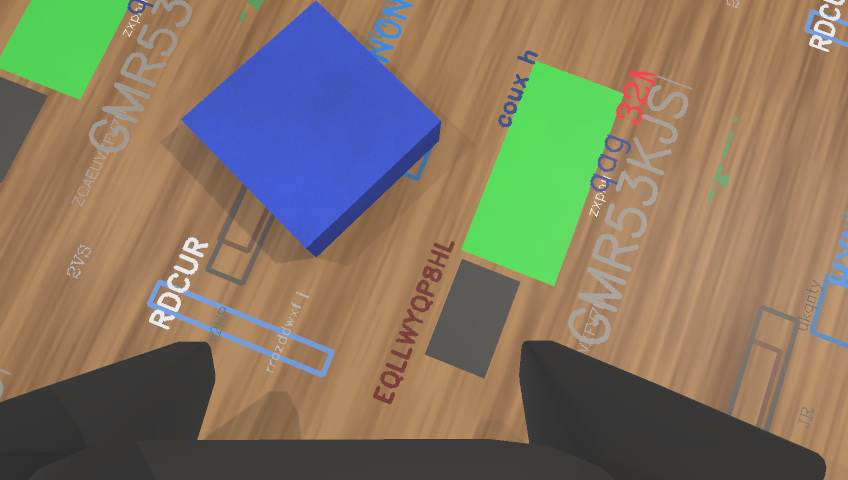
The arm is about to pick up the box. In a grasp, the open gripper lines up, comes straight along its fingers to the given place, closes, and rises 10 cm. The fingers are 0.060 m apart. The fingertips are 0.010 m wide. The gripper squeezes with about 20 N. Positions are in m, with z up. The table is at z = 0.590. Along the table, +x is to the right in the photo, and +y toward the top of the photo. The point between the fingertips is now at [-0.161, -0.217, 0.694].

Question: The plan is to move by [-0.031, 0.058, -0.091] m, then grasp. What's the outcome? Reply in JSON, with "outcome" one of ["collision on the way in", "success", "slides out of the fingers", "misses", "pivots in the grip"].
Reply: {"outcome": "slides out of the fingers"}

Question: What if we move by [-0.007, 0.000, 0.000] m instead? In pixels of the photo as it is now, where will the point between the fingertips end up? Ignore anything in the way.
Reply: [329, 360]

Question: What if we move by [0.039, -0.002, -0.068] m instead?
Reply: [513, 363]

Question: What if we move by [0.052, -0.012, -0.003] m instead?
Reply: [628, 422]
